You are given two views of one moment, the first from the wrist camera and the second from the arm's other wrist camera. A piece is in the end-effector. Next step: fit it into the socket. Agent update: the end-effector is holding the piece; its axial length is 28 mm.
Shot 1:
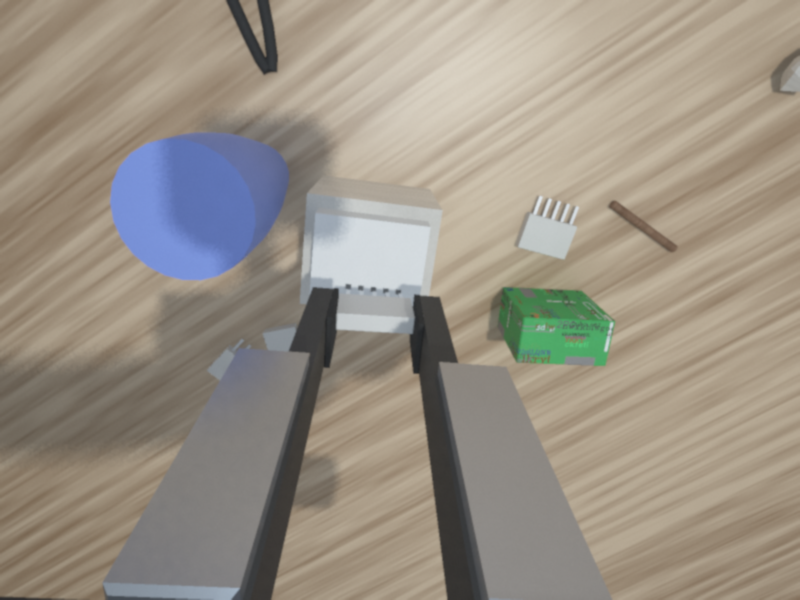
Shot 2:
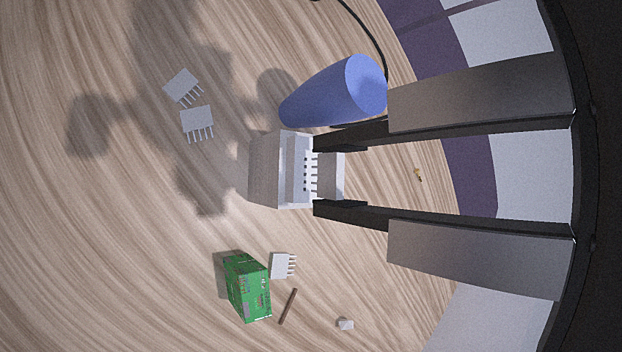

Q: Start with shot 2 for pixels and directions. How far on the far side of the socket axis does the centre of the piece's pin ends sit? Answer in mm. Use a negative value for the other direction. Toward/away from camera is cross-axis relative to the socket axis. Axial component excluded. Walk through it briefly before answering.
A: Shot 2: leading end at (312, 174), socket at (305, 174)
Shot 1: leading end at (374, 293), socket at (373, 289)
Let g be the gap along the axis, d the offset away from shot 2's camera, and s the offset downward in shot 2
s ≈ 0.5 mm
In shot 2 it looks 4.4 mm out along the axis: 0.56 g + 0.83 d = 4.4
In shot 1 it looks 1.4 mm out along the axis: 0.33 g - 0.94 d + 0.01 s = 1.4
Solving: g = 6.6 mm, d = 0.8 mm
Answer: 0.8
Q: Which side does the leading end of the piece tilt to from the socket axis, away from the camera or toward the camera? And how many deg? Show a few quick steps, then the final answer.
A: If it were straight, the piece would be seen about 36° from end-on
It's seen about 34° from end-on
Its back end leans 36 - 34 = 2° toward the camera, so its leading end points away from the camera
Answer: Away, 2°
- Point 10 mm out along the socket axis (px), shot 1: (372, 298)
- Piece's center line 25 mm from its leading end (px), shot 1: (375, 320)
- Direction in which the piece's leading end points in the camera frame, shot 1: [-0.06, -0.38, 0.92]
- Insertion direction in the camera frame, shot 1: [-0.03, -0.35, 0.94]
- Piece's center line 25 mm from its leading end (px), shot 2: (336, 176)
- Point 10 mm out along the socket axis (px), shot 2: (314, 174)
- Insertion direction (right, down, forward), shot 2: [-0.58, 0.00, 0.82]
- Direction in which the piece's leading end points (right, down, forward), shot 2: [-0.55, -0.03, 0.83]
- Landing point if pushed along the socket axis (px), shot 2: (306, 175)
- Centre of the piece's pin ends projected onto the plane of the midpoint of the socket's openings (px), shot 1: (374, 287)
